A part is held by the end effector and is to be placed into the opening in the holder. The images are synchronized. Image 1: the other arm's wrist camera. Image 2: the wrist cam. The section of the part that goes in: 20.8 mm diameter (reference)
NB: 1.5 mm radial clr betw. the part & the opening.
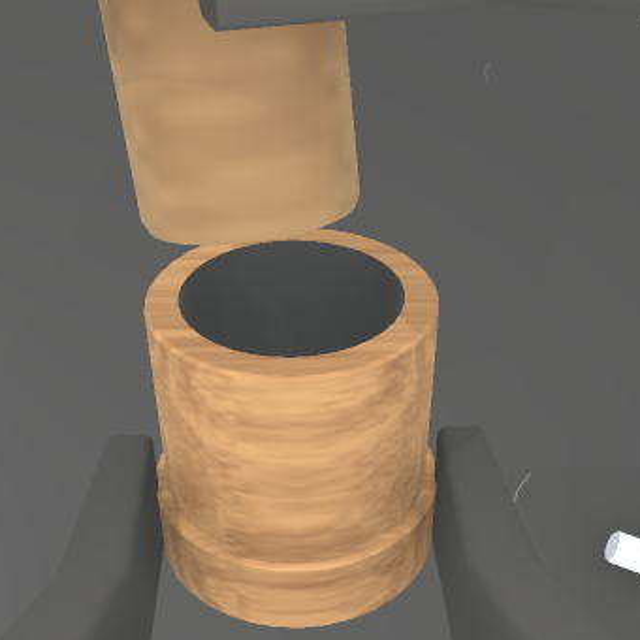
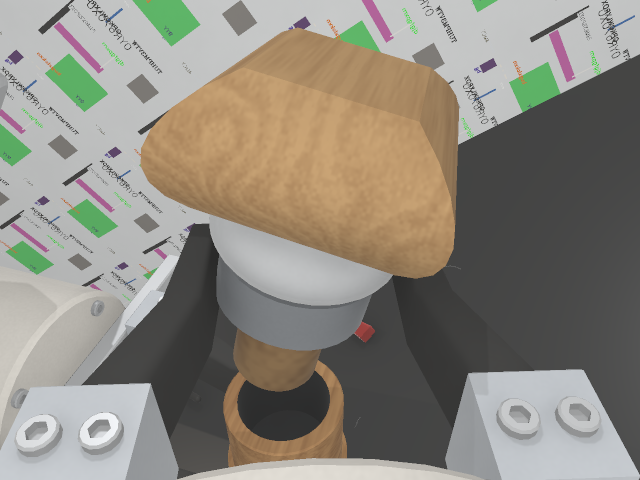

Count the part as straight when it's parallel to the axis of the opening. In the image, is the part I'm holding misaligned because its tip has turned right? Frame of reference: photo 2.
No

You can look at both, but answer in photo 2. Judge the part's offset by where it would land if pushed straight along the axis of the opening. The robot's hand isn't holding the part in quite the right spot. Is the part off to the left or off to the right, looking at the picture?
It's off to the left.

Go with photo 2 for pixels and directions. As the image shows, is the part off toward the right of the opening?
No

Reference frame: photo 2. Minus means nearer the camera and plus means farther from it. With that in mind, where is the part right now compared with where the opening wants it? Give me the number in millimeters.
+4.5 mm

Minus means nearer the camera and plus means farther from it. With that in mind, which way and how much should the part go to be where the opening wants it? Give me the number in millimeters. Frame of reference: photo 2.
-4.5 mm
